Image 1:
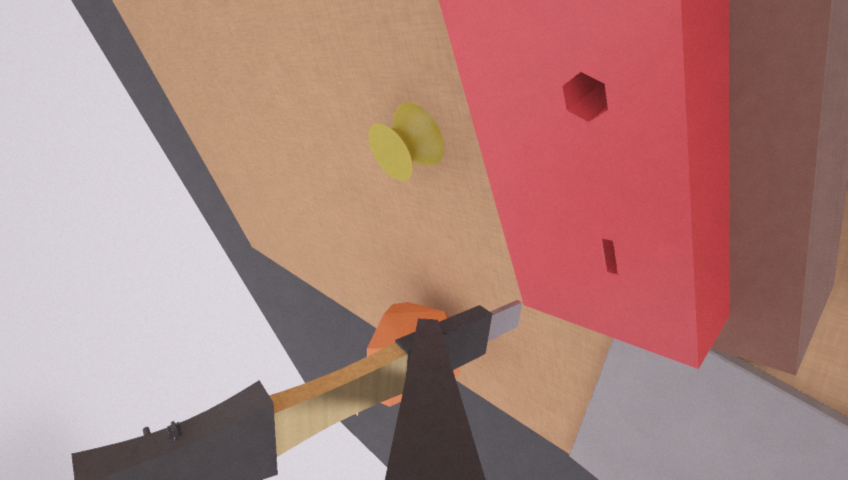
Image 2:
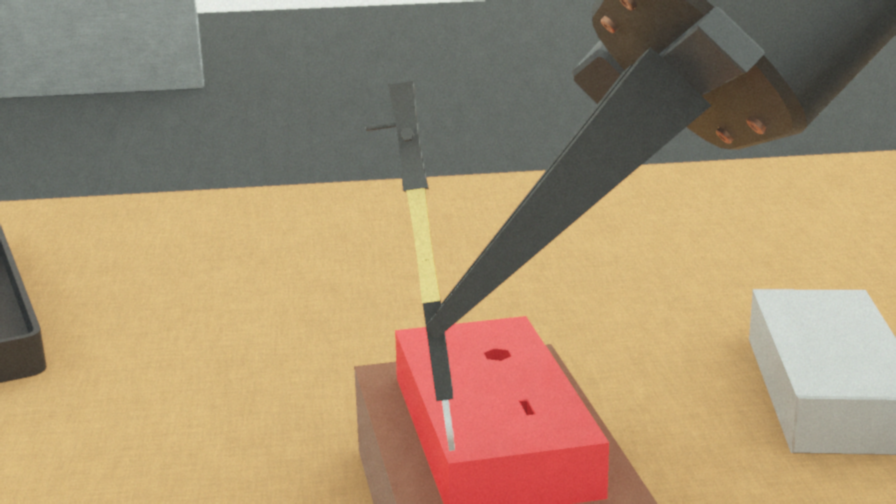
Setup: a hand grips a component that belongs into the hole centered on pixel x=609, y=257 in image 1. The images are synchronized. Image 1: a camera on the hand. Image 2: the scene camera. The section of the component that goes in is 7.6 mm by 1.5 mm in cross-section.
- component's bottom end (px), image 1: [518, 313]
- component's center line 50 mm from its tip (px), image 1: [344, 393]
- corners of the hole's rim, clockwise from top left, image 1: [601, 239], [612, 241], [617, 275], [606, 272]
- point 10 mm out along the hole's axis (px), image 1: [582, 288]
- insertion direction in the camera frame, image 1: [0.69, -0.53, 0.49]
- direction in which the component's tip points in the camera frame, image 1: [0.78, -0.19, 0.60]
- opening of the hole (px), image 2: [527, 407]
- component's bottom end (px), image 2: [452, 448]
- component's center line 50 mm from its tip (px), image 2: [424, 249]
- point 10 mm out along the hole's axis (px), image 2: [527, 374]
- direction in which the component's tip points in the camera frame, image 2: [0.14, 0.99, 0.02]
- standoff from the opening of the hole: 3.8 mm
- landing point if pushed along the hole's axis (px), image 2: [452, 461]
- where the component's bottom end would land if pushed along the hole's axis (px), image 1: [526, 304]
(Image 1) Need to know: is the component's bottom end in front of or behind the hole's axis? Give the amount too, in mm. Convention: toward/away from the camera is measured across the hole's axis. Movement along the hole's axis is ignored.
behind, 33.2 mm
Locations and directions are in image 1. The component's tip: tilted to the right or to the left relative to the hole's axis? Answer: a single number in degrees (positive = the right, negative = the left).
+15
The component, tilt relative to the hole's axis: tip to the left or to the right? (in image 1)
right
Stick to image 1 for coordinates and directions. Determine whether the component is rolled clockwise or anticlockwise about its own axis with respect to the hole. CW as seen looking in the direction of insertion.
clockwise
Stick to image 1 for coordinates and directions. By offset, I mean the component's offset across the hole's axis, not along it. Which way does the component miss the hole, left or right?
left
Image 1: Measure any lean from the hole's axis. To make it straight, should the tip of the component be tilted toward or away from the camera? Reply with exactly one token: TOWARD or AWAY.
TOWARD
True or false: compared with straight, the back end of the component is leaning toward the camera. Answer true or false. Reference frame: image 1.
true
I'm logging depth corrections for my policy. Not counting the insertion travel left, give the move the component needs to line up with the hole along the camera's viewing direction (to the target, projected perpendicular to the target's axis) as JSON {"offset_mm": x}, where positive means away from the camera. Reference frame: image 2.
{"offset_mm": 27.6}
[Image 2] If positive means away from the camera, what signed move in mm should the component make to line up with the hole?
+27.6 mm
